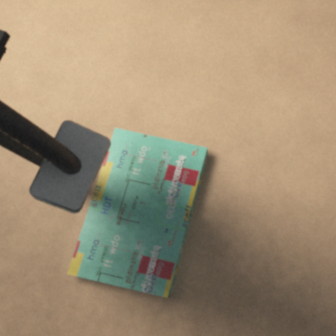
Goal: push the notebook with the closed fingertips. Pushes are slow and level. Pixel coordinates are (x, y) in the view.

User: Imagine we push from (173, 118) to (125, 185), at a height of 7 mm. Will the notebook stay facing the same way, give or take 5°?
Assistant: No
